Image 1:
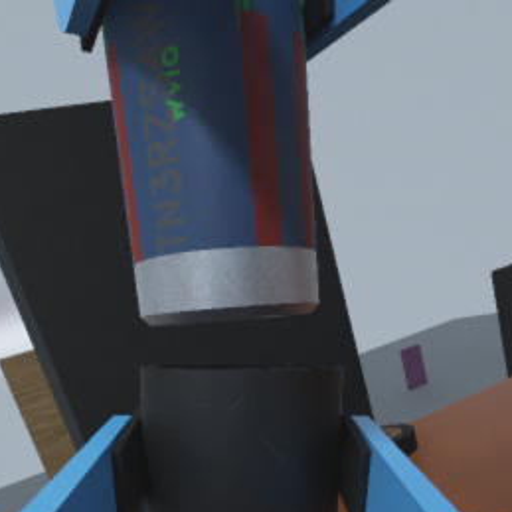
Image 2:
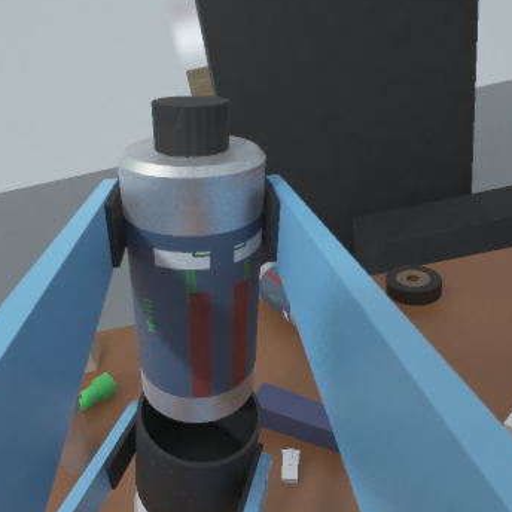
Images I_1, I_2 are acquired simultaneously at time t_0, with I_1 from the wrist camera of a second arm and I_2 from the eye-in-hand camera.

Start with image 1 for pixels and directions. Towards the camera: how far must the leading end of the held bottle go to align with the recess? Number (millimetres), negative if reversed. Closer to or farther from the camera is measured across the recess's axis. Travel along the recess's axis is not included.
+2.7
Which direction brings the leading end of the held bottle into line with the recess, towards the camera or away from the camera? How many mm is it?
2.7 mm towards
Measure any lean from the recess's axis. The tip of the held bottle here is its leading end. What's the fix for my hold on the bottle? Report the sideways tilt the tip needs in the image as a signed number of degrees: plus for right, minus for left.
-5°
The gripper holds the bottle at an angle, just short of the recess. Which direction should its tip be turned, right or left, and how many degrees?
Left, 5 degrees
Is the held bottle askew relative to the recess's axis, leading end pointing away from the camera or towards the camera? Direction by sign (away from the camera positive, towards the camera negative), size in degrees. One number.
+3
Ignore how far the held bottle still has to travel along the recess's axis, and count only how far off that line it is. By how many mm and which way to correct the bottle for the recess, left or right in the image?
2.4 mm right
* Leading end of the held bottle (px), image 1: (231, 319)
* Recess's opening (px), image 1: (242, 367)
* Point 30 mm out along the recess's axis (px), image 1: (242, 224)
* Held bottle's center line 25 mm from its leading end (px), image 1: (220, 199)
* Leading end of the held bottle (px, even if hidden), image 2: (198, 378)
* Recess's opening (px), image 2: (200, 407)
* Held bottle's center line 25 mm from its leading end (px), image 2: (197, 322)
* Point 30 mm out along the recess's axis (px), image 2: (207, 341)
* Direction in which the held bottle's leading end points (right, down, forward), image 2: [0.00, 0.90, 0.43]
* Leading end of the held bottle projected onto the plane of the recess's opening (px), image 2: (196, 400)
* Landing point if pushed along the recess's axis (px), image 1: (231, 366)
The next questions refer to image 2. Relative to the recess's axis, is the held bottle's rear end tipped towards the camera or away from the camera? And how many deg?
1 degree towards
